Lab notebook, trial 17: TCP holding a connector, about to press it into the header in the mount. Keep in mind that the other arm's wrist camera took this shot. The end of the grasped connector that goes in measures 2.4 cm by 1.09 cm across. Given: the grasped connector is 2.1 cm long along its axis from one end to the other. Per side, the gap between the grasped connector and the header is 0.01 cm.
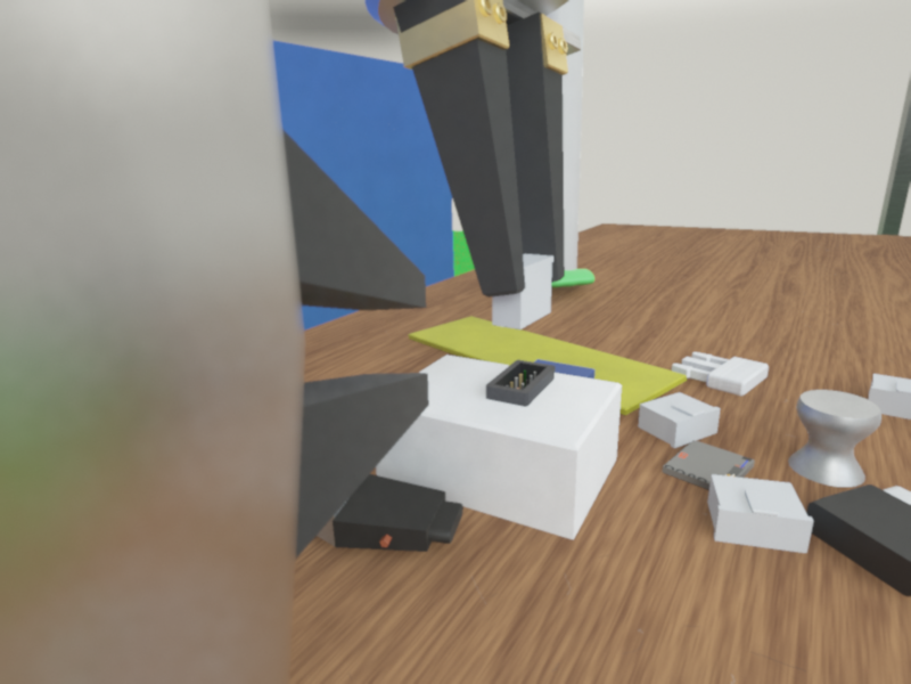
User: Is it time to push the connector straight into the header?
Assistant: No. Twist the connector 4 degrees counterclockwise, as seen from its top. Then guide it straight in.
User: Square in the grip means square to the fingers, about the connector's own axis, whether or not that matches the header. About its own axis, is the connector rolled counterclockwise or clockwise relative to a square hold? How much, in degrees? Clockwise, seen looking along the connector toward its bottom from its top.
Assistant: 0 degrees
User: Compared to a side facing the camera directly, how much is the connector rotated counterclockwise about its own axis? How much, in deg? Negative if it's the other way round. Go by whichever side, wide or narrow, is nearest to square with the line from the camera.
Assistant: -27
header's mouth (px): (521, 375)
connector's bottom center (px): (522, 318)
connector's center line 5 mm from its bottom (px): (522, 305)
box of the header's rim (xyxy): [493, 362, 547, 389]
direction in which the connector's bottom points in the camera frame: [0.02, 0.95, 0.32]
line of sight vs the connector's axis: 74 degrees
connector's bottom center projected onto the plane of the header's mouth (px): (521, 375)
